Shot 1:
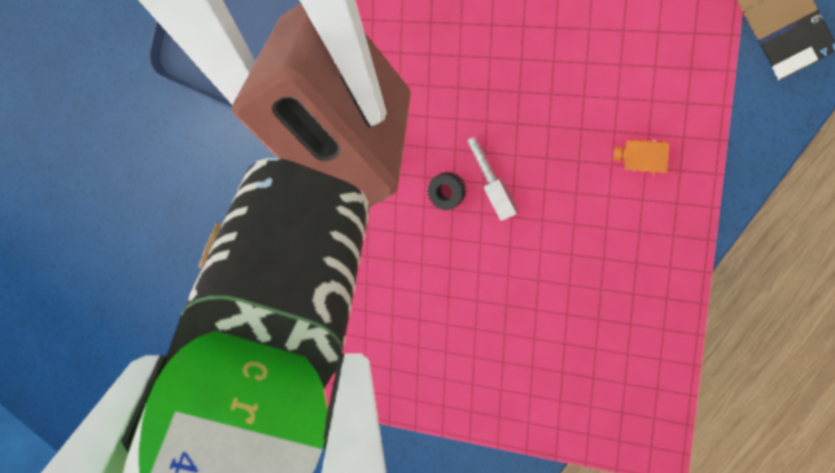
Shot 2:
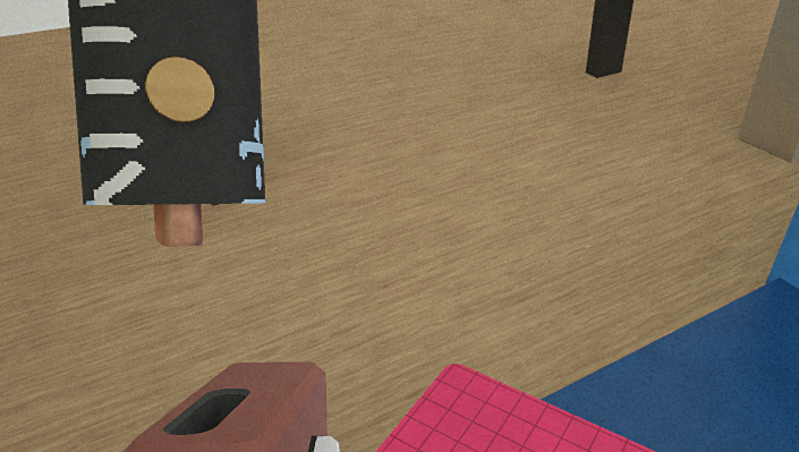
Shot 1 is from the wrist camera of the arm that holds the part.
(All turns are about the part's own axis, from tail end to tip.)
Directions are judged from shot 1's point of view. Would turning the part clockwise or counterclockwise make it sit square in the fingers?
counterclockwise
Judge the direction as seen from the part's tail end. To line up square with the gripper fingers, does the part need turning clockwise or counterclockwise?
counterclockwise
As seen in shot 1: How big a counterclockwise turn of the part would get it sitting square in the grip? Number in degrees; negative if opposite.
27
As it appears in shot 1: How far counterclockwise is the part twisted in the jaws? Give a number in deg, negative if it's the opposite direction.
-27
